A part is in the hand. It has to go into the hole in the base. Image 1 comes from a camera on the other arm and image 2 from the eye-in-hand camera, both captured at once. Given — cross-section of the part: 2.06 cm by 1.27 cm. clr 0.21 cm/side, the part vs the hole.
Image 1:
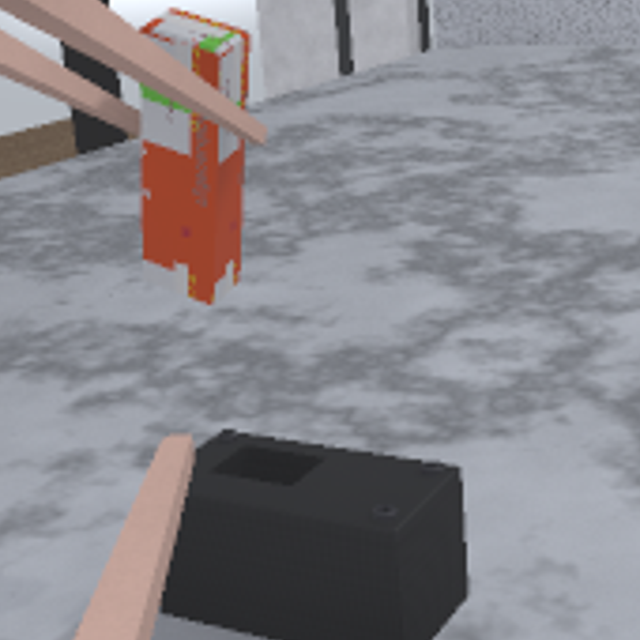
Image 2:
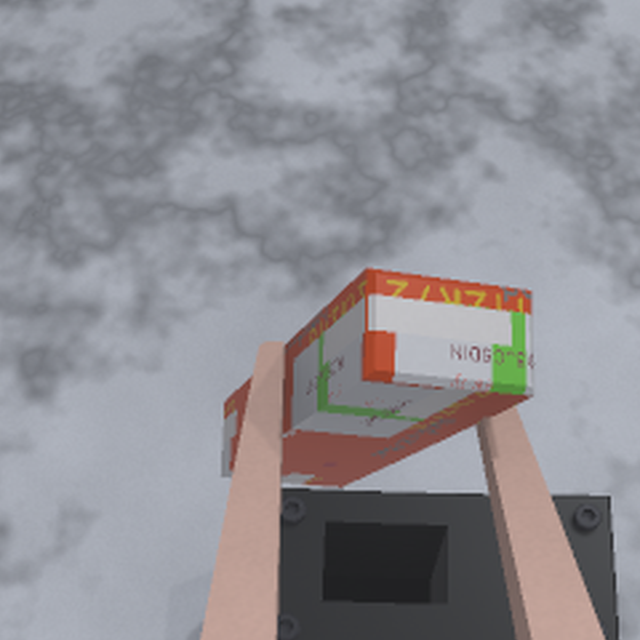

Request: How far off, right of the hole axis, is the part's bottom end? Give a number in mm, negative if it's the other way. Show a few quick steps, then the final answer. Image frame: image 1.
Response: Tip at (191, 282), hole at (267, 464)
Gap along the axis ≈ 45.7 mm
Pushed straight in, it lands at (212, 447)
Its miss has a component of 53.1 px left
Scale that way ≈ 3.9 px/mm
Offset = 53.1 / 3.9 = 13.6 mm
Final answer: -13.6
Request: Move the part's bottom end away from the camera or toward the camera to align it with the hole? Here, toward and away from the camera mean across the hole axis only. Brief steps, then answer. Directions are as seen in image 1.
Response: Image 1: tip at (191, 282), hole at (267, 464)
Image 2: tip at (281, 445), hole at (385, 562)
Let g be the gap along the axis, d the offset away from image 1's camera, and s the offset to the right in image 1
s ≈ -13.6 mm
In image 1 it looks 47.8 mm out along the axis: 0.91 g + 0.42 d + 0.01 s = 47.8
In image 2 it looks -20.5 mm across the axis (right is positive): -0.71 d + 0.7 s = -20.5
Solving: g = 45.5 mm, d = 15.5 mm
Final answer: Toward
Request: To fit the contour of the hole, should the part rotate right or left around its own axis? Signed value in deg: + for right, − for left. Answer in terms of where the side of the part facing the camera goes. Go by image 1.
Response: -3
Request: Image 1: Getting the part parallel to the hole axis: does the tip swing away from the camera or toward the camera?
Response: Toward
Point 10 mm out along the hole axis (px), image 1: (263, 428)
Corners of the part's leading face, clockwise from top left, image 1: (147, 281), (171, 260), (234, 283), (212, 306)
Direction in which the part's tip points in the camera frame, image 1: [-0.11, 0.79, 0.60]
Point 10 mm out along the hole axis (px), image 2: (389, 546)
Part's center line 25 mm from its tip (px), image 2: (328, 415)
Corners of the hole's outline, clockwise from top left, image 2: (325, 521), (447, 525), (448, 604), (321, 600)
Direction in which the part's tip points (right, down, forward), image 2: [-0.29, 0.36, 0.89]
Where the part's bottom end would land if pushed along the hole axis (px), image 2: (286, 539)
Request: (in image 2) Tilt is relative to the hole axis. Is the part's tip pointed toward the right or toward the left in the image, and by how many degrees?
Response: Toward the left, 18°
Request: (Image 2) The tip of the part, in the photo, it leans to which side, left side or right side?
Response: left
